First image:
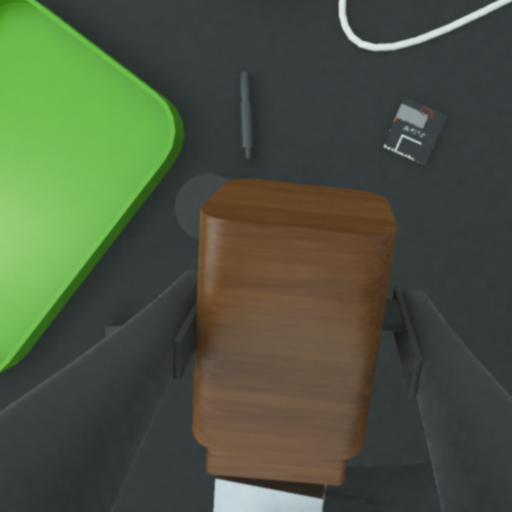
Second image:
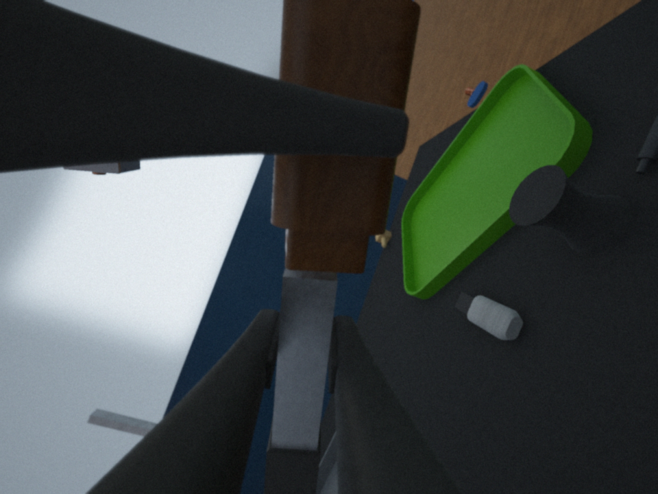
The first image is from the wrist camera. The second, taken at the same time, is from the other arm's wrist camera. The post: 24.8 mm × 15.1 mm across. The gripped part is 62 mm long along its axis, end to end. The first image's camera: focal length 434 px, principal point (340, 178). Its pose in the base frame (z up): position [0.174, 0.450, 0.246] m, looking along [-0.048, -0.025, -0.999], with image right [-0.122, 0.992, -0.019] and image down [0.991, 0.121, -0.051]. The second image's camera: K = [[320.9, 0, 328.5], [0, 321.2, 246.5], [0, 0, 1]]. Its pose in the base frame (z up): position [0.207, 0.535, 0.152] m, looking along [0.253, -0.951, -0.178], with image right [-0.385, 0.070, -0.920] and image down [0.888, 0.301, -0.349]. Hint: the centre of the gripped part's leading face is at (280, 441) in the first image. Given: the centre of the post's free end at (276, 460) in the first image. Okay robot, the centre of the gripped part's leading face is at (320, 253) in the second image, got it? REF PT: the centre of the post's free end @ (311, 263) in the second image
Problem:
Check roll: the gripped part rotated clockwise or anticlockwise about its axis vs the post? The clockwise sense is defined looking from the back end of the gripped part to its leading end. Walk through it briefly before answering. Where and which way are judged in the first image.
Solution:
Across its leading end, its midline runs from (217, 435) to (343, 446)
Matched to the post, that would run from (219, 429) to (343, 452)
So it's rolled about 6° anticlockwise
=> anticlockwise

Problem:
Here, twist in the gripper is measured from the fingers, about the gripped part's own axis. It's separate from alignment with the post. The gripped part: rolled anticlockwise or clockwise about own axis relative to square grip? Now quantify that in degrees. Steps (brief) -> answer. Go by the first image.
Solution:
Across its leading end, its midline runs from (217, 435) to (343, 446)
Square in the fingers, that would run from (217, 436) to (343, 445)
So it's rolled about 1° clockwise
=> 1° clockwise

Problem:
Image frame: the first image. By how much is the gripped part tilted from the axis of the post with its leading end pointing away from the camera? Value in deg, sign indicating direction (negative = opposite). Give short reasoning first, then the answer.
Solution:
Leading end at (280, 441)
50 mm back along its center line: (299, 253)
If it were straight, that would be at (299, 253)
The difference has a component of 0.0 px further from the camera
At about 1.91 px/mm, that's 0.0 / 1.91 = 0.0 mm
Its back end leans asin(0.0 / 50) = 0° that way
=> 0

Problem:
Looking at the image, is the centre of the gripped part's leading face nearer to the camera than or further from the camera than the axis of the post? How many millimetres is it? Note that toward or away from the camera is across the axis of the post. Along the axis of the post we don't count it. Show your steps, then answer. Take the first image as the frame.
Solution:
The first image: leading end at (280, 441), post at (276, 460)
The second image: leading end at (320, 253), post at (311, 263)
Let g be the gap along the axis, d the offset away from the first image's camera, and s the offset to the right in the first image
s ≈ 0.5 mm
In the first image it looks 4.0 mm out along the axis: 0.68 g + 0.73 d = 4.0
In the second image it looks 2.3 mm across the axis (right is positive): 0.99 d + 0.16 s = 2.3
Solving: g = 3.5 mm, d = 2.2 mm
=> 2.2 mm further

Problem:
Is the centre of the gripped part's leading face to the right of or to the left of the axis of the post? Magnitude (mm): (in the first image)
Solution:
0.5 mm right
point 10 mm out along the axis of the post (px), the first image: (280, 426)
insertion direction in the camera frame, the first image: [-0.11, 0.96, 0.24]
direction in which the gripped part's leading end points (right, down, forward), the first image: [-0.11, 0.96, 0.24]
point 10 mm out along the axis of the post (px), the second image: (314, 232)
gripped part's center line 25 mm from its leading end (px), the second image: (328, 170)
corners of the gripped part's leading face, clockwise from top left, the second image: (285, 237), (345, 241), (365, 274), (285, 270)
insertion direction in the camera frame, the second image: [-0.11, 0.95, 0.29]
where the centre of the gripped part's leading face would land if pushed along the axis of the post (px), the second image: (319, 264)
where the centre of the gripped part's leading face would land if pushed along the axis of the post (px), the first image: (279, 452)

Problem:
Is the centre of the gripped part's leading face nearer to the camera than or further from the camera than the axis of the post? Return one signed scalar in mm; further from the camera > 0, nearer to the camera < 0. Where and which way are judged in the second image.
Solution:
-0.1
